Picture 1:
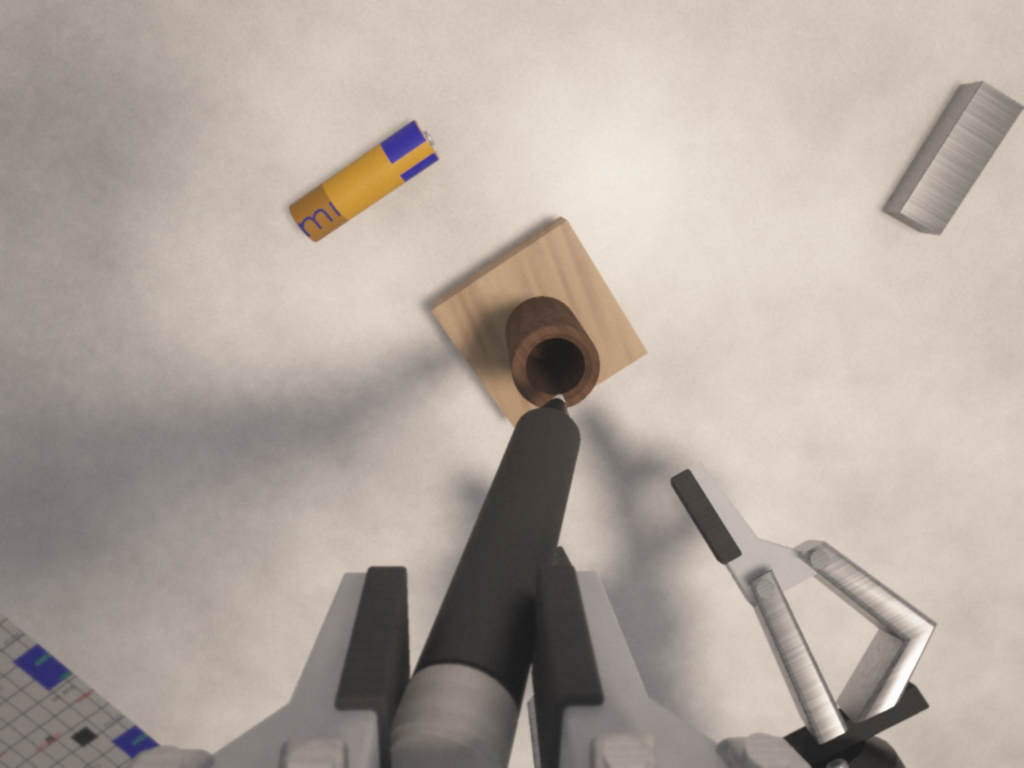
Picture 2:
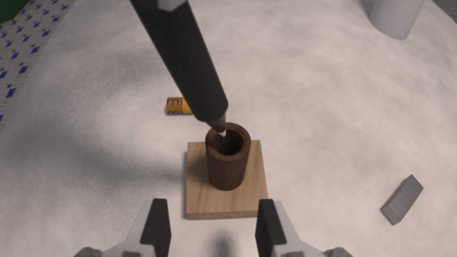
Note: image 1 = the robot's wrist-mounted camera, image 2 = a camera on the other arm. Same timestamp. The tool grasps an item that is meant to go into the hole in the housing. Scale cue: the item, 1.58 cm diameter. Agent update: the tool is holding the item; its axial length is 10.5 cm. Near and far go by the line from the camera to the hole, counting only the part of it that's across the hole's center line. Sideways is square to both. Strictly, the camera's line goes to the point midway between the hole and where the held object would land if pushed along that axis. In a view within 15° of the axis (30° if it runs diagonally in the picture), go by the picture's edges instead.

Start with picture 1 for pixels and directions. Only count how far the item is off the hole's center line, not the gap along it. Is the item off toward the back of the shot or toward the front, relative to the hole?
Toward the back

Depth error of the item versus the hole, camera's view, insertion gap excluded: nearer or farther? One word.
farther

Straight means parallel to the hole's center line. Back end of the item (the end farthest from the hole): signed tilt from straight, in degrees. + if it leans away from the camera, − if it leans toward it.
2°

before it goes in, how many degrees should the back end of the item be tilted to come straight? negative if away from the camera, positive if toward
+2°

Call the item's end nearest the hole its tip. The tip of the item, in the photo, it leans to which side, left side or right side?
right

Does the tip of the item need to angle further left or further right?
Further left
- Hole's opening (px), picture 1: (556, 368)
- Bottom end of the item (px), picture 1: (559, 396)
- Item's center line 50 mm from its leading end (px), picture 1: (524, 509)
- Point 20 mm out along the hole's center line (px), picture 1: (565, 391)
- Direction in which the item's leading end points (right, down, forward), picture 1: [0.20, -0.42, 0.88]
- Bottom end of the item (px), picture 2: (223, 135)
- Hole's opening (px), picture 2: (228, 140)
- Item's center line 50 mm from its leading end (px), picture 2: (185, 56)
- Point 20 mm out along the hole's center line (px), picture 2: (229, 117)
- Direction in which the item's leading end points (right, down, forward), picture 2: [0.25, 0.56, 0.79]
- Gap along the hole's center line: 11 mm
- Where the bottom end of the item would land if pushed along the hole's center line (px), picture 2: (223, 146)
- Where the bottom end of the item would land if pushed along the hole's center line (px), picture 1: (555, 384)
